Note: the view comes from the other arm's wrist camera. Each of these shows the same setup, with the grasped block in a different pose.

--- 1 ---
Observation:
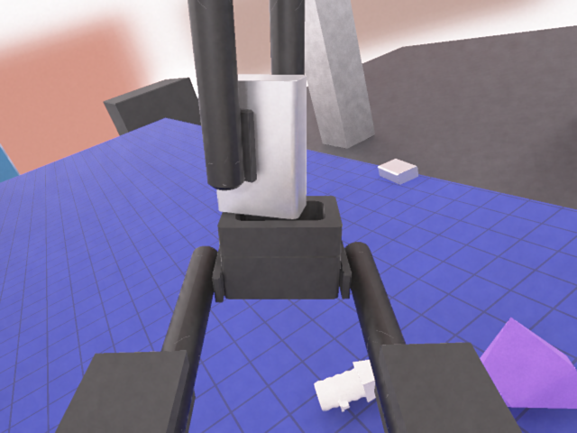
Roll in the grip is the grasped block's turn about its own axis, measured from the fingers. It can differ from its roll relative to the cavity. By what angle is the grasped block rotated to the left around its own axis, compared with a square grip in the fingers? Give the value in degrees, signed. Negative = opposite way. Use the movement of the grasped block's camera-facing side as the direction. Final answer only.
-17
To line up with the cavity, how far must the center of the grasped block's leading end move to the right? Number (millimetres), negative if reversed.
5.1
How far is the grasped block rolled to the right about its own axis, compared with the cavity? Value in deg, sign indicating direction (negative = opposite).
-15
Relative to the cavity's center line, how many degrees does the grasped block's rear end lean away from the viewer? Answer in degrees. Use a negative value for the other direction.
0

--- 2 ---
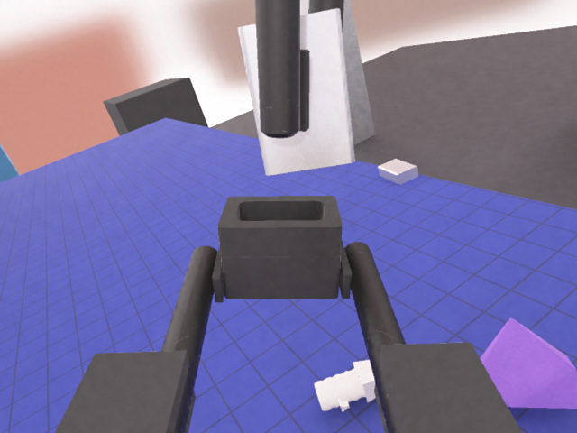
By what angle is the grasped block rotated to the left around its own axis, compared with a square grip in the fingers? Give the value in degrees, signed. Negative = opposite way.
-22
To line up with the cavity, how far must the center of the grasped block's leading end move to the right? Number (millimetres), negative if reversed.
-8.2
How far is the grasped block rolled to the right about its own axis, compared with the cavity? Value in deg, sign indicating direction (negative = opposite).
-1
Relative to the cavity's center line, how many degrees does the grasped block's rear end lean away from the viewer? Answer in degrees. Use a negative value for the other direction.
4

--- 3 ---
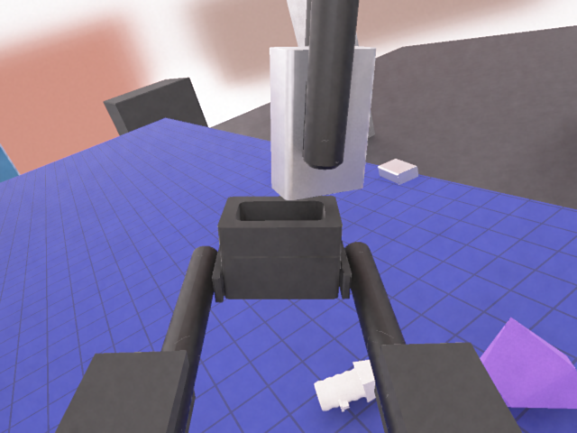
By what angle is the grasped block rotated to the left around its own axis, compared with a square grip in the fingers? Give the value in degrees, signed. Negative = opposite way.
-25
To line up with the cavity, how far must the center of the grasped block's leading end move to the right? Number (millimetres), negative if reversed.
-10.4
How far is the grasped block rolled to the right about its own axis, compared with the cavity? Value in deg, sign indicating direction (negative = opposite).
25
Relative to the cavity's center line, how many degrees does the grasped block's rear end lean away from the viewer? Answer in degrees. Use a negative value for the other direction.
0

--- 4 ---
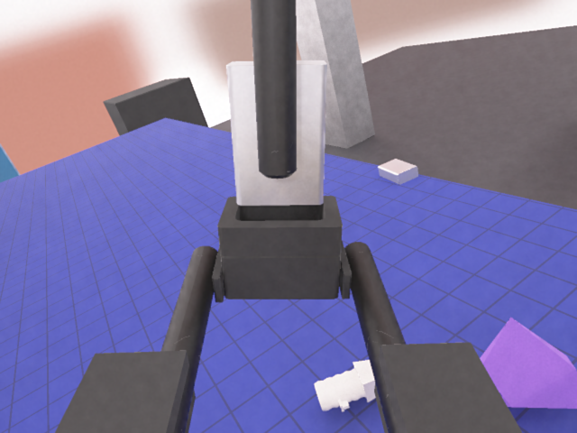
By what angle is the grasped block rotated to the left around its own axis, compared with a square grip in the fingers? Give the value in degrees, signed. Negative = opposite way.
0
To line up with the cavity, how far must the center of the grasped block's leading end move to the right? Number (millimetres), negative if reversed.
0.0
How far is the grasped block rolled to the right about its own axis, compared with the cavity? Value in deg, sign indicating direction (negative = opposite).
0
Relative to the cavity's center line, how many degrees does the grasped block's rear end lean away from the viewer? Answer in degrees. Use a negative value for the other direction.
0

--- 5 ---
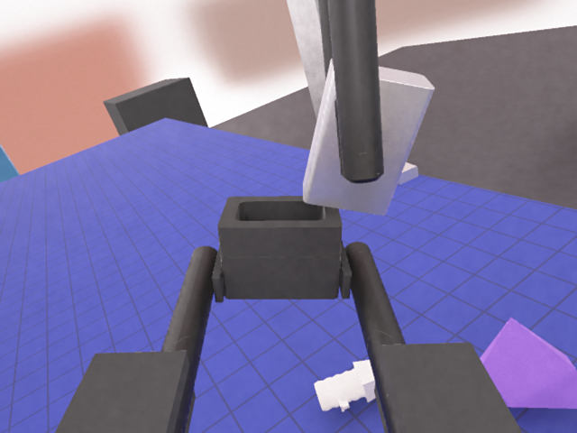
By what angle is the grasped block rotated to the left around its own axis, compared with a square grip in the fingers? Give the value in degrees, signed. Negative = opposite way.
-2
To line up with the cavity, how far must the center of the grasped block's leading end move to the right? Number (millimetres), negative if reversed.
-18.0
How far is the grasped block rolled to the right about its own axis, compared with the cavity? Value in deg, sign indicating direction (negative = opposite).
0
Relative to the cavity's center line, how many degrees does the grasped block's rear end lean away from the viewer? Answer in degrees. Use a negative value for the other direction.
-9

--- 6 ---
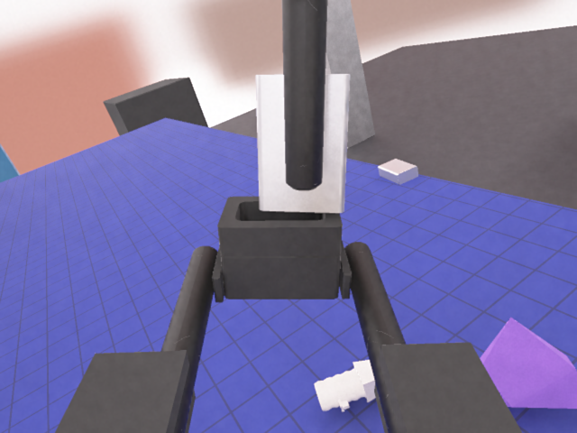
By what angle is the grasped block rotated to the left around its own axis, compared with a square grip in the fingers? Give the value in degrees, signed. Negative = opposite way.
6
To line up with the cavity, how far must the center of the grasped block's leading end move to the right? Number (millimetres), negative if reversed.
-6.3
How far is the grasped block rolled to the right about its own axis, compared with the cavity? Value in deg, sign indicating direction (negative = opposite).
-6
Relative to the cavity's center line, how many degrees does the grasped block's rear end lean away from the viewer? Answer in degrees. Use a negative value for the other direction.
8

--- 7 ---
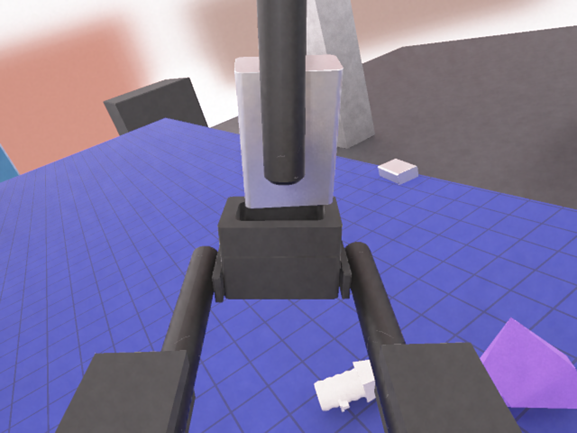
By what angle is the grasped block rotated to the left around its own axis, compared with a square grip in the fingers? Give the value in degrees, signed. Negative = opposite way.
-7
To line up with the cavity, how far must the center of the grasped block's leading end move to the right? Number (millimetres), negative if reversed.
-2.2
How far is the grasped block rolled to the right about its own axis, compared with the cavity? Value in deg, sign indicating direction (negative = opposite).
5
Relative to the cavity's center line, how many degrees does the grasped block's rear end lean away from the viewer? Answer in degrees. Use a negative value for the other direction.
-11

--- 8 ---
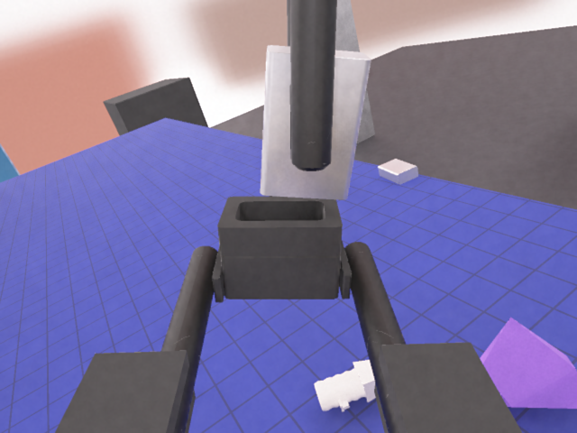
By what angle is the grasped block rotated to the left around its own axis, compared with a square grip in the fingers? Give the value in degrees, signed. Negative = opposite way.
0
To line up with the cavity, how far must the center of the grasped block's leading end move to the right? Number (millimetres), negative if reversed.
-6.4
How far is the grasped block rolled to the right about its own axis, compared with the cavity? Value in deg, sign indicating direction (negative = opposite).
2
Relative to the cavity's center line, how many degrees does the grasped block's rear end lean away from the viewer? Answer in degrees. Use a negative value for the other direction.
-4
